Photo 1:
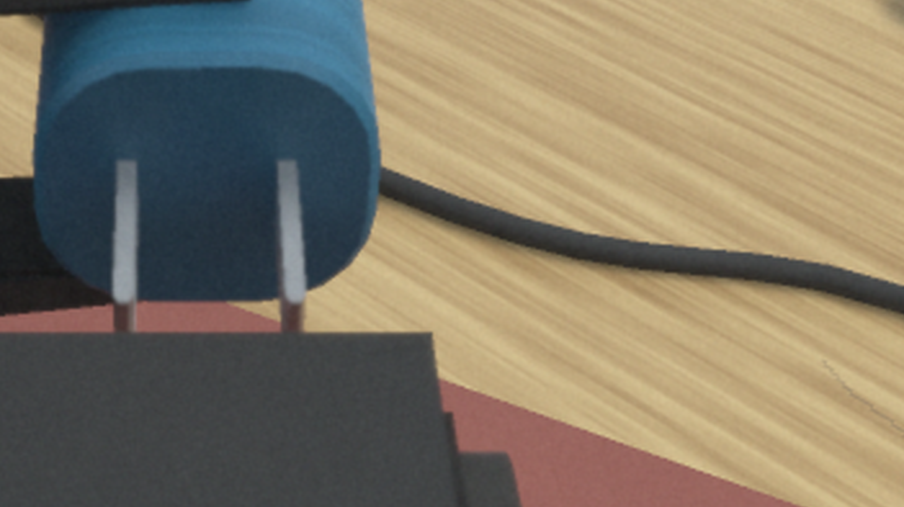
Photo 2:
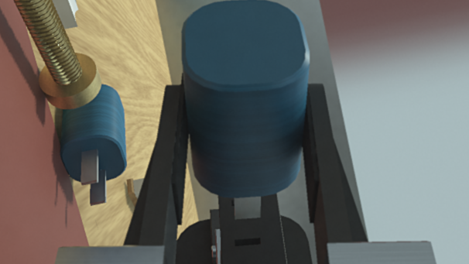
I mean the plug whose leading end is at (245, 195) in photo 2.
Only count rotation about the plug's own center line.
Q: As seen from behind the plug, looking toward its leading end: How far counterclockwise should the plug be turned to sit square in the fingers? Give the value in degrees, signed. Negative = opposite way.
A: -4
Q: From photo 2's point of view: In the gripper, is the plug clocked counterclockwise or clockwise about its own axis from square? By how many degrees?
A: 4 degrees counterclockwise
